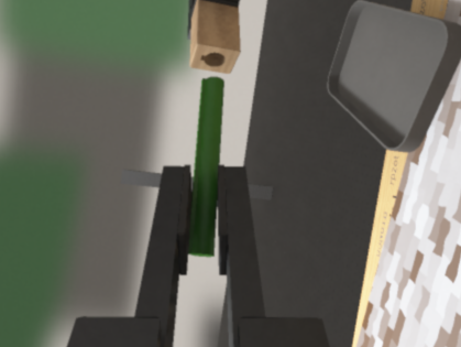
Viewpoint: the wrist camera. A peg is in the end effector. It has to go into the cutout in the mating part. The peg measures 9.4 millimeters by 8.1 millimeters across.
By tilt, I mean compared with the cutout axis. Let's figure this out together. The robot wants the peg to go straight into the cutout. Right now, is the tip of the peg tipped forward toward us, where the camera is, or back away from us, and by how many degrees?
Forward toward us, 5 degrees.
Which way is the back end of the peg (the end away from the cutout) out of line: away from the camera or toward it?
Away from the camera
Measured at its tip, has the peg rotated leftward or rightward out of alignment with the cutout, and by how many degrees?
Rightward, 4°
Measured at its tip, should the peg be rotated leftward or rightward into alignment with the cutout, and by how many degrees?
Leftward, 4°
